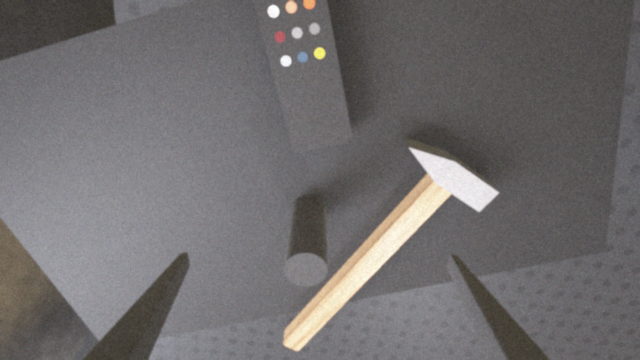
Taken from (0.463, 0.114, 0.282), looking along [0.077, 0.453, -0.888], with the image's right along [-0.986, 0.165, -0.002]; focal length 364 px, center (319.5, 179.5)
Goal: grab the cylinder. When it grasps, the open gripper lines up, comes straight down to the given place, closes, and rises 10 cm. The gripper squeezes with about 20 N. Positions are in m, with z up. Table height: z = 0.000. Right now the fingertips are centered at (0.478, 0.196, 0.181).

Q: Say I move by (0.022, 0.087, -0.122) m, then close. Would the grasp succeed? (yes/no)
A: yes

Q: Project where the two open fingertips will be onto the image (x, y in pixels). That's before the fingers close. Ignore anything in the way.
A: (250, 247) and (370, 248)

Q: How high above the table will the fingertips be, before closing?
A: 0.060 m

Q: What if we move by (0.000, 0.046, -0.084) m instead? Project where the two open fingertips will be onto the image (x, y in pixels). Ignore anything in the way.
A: (257, 227) and (405, 228)
